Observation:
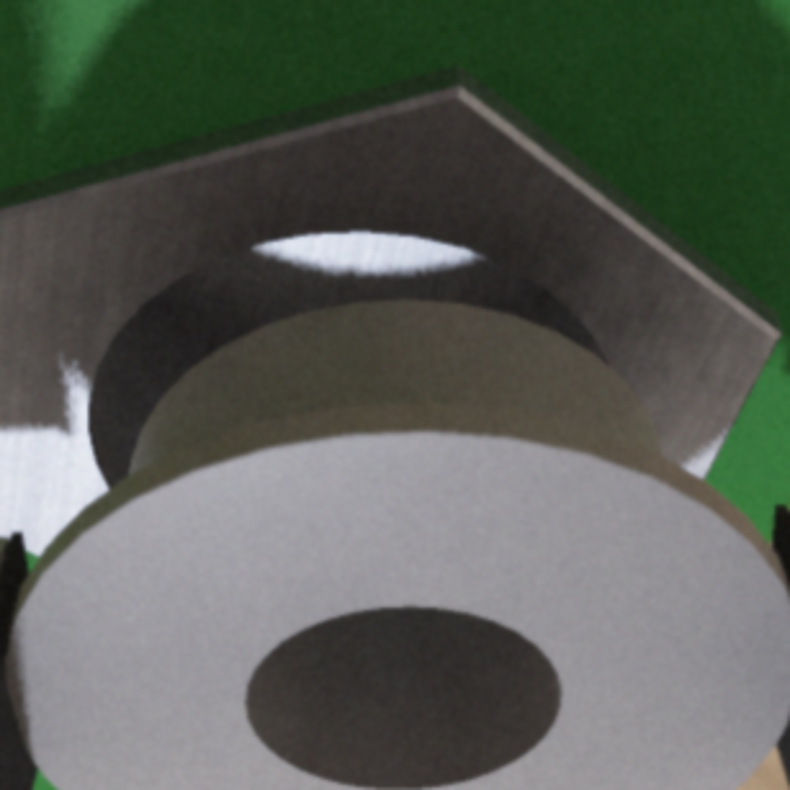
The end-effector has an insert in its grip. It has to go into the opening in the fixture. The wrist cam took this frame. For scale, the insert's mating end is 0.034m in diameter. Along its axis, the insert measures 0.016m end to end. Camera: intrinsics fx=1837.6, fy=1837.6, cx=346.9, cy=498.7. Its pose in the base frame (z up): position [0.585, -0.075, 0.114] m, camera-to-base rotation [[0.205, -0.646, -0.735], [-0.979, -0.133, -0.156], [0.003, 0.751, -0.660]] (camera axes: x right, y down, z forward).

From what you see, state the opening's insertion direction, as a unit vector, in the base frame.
[0.00, 0.00, -1.00]
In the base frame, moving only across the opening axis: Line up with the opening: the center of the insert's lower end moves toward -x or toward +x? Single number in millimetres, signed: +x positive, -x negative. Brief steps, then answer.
Move to the right ≈ -2.7 mm, along [0.23, -0.97, 0.00]
Move further from the camera ≈ 0.8 mm, along [-0.97, -0.23, 0.00]
x: -2.7 × 0.23 + 0.8 × -0.97 = -1.4 mm
=> -1.4
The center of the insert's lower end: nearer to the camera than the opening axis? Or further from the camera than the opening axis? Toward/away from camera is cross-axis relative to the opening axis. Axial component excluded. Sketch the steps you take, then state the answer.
Leading end at (396, 497), opening at (353, 436)
Gap along the axis ≈ 6.2 mm
Pushed straight in, it lands at (394, 427)
Its miss has a component of 8.1 px nearer to the camera
Scale that way ≈ 10.35 px/mm
Offset = 8.1 / 10.35 = 0.8 mm
=> nearer
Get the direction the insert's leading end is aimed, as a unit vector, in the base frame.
[0.00, 0.00, -1.00]
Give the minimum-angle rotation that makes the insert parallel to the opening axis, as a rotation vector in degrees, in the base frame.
[0, 0, 0]
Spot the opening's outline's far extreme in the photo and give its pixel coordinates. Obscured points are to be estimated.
(358, 599)
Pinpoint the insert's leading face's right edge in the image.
(661, 491)
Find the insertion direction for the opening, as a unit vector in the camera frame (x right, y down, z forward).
[0.00, -0.75, 0.66]
